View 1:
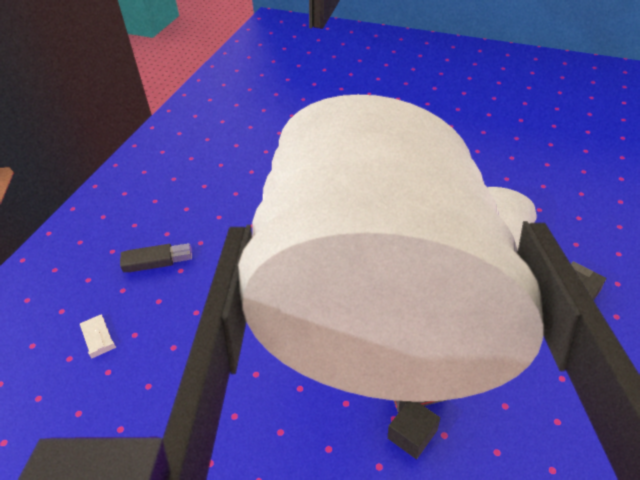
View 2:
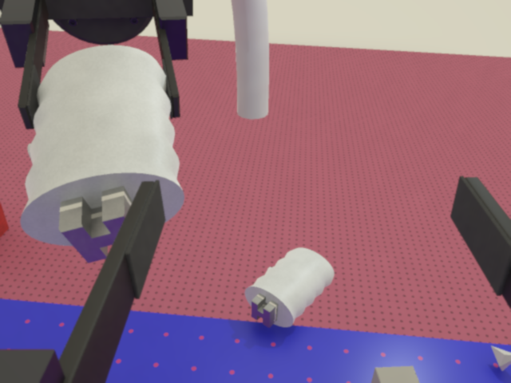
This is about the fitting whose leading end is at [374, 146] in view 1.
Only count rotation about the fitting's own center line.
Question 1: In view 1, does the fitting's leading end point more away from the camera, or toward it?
away
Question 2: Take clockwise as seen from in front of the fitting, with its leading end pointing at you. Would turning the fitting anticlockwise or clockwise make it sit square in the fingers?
clockwise
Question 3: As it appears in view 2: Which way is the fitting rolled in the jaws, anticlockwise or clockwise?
anticlockwise
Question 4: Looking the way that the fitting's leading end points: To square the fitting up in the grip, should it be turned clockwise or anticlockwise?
anticlockwise
